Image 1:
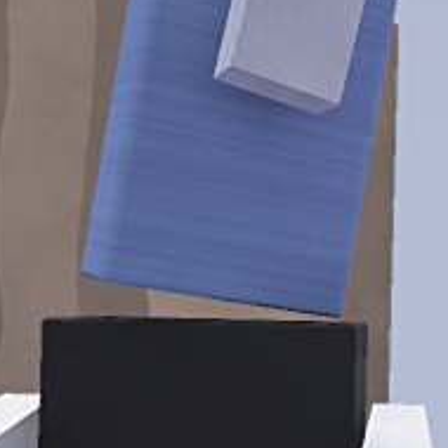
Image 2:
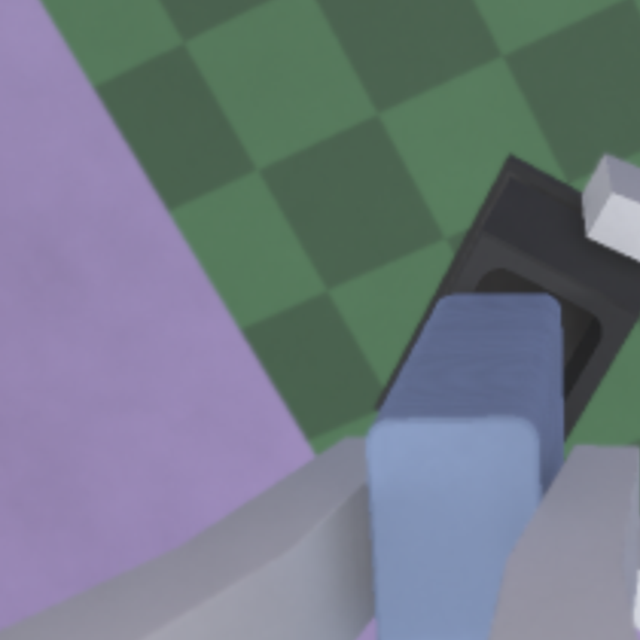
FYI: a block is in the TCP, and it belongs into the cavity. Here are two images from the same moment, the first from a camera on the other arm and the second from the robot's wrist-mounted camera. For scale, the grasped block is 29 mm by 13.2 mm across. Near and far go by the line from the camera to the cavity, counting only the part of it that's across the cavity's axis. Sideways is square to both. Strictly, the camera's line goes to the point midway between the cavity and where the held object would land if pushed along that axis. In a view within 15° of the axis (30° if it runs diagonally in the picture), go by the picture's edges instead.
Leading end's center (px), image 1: [213, 296]
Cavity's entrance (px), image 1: [216, 319]
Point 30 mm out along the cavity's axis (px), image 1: [223, 70]
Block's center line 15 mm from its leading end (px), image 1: [235, 170]
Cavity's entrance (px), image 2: [488, 403]
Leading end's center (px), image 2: [502, 423]
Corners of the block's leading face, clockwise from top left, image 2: [434, 294], [560, 292], [566, 546], [445, 550]
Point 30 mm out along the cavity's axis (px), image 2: [428, 552]
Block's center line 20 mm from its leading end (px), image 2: [483, 496]
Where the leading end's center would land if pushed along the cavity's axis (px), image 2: [506, 412]
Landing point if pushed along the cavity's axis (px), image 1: [212, 320]

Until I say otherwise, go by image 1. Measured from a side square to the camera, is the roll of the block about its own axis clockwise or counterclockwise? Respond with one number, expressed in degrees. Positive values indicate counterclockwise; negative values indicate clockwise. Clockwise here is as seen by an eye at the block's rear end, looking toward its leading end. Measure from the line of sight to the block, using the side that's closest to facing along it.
17

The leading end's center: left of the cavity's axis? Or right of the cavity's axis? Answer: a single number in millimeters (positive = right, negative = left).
-0.5

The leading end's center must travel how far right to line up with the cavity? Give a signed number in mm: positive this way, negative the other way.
0.5

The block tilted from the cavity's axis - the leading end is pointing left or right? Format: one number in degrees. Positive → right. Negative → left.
-8

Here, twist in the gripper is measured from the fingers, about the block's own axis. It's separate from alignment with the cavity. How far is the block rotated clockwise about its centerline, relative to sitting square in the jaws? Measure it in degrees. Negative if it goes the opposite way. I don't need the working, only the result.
-1

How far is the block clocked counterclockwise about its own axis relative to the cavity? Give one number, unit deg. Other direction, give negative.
29

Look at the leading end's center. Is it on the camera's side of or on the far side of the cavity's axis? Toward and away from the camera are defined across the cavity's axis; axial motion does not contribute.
Camera's side

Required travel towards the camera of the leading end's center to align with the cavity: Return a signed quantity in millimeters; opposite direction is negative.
-2.1

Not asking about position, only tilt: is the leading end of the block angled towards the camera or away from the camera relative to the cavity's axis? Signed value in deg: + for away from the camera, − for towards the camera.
3

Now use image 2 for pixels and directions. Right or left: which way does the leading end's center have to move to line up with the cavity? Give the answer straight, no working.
Left

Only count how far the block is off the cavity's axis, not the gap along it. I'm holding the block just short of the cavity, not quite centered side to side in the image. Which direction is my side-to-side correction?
Leftward.
